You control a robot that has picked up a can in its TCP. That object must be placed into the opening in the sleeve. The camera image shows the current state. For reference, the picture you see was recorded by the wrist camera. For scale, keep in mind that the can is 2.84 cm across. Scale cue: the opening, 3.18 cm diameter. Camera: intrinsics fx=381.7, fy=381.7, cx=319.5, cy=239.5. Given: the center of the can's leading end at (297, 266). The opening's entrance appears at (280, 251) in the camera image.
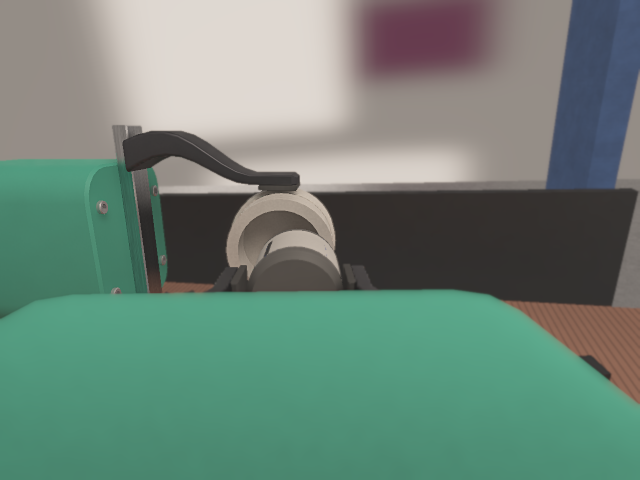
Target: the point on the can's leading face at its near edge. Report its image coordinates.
(302, 233)
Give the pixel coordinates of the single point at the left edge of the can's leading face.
(263, 261)
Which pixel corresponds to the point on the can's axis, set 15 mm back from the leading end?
(296, 280)
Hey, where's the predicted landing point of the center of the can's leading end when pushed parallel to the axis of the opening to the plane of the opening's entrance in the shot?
(298, 259)
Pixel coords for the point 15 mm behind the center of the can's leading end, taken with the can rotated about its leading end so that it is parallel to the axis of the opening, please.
(296, 281)
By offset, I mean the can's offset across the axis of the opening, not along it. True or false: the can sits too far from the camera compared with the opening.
True
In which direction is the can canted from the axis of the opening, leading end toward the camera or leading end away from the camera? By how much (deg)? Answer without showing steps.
away, 1°
